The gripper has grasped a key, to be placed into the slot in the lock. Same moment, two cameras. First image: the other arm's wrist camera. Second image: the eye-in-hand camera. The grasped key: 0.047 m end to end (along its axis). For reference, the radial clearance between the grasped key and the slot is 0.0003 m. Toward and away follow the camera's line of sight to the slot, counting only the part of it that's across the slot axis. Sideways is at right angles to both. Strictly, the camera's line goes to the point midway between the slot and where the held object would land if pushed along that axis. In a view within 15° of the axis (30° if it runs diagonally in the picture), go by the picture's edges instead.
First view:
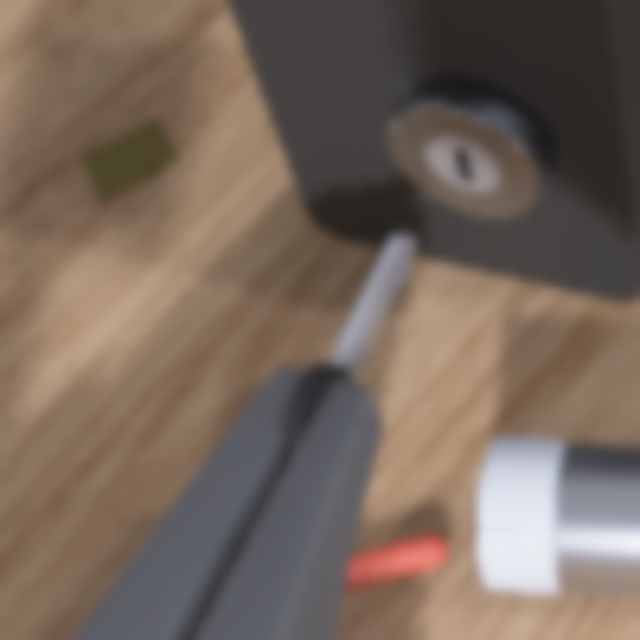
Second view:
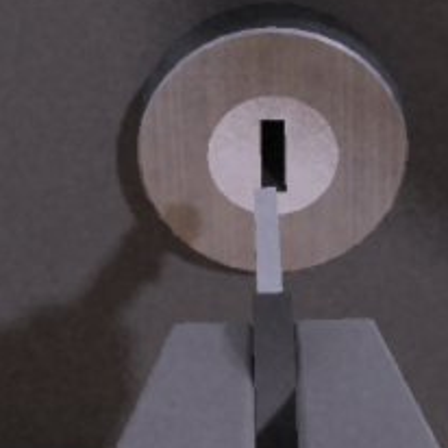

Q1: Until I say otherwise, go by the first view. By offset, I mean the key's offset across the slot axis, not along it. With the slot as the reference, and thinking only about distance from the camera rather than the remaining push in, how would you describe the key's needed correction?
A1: Further from the camera

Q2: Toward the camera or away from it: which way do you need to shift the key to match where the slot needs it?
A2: Away

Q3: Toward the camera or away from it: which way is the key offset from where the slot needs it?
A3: Toward

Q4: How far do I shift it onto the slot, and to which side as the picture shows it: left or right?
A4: 2 mm to the right

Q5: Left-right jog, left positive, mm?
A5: -2 mm

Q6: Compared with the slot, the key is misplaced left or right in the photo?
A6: Left
